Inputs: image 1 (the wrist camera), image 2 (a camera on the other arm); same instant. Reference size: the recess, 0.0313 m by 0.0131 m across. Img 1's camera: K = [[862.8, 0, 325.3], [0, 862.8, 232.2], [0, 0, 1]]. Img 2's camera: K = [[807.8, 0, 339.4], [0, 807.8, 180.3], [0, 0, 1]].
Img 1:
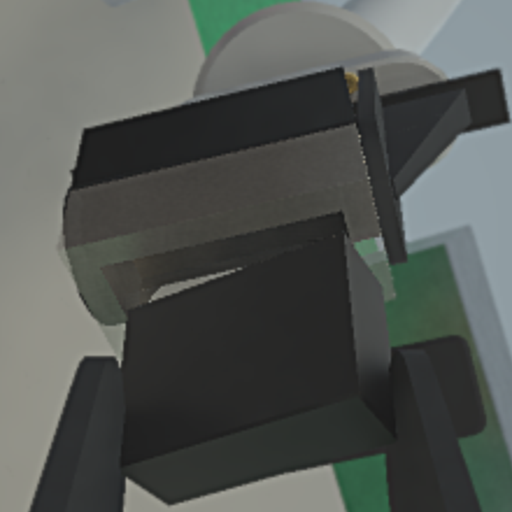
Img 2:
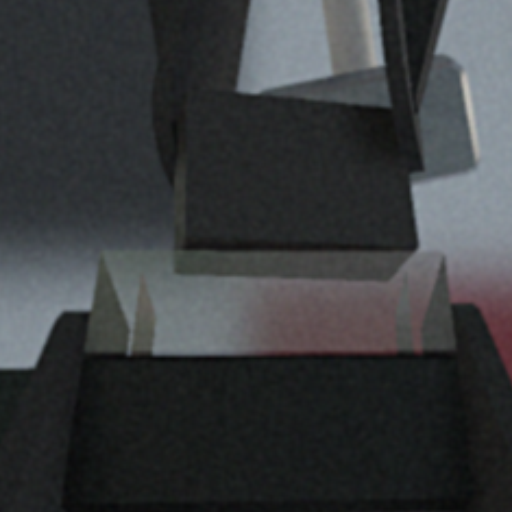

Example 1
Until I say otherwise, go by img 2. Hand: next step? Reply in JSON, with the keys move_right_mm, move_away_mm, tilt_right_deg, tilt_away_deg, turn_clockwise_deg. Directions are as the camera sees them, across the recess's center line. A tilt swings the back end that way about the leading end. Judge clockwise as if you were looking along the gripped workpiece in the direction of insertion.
{"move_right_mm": -2.5, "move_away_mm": 0.0, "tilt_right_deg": 4, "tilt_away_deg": 7, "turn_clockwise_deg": 14}

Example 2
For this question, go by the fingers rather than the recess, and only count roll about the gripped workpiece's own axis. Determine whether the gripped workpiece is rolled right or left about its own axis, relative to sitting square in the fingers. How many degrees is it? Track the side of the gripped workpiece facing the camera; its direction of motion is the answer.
right, 29°
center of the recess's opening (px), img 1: [234, 276]
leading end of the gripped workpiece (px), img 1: [254, 295]
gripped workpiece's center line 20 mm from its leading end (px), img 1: [255, 440]
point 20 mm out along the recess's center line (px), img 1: [237, 397]
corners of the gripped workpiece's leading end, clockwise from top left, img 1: [127, 307], [343, 229], [381, 283], [178, 352]
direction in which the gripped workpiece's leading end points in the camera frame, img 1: [-0.06, -0.74, 0.67]
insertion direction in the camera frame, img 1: [-0.09, -0.64, 0.76]
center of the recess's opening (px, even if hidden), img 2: [276, 294]
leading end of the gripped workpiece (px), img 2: [296, 263]
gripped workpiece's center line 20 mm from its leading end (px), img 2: [288, 130]
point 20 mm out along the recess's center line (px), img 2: [278, 165]
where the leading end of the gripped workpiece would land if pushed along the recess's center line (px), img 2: [296, 294]
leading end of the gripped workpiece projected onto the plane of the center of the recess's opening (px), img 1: [253, 271]
